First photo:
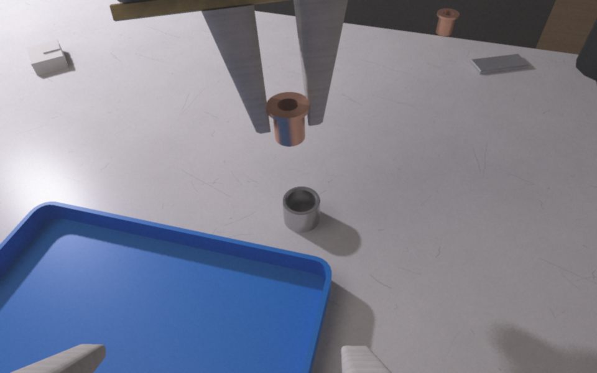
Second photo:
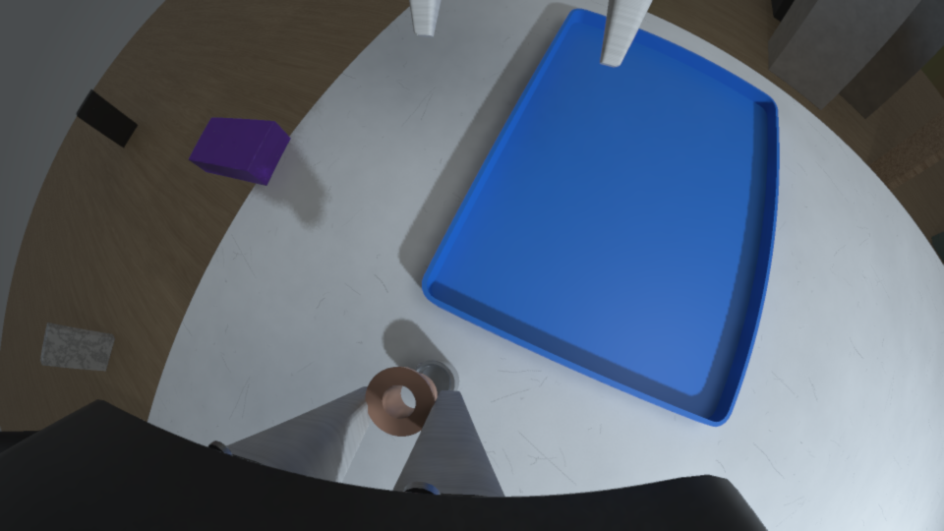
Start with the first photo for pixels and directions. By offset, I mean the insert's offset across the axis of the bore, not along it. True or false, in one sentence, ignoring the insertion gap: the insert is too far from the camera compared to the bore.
False, it is not too far from the camera.
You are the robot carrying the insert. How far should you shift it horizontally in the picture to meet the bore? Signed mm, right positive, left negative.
+4 mm
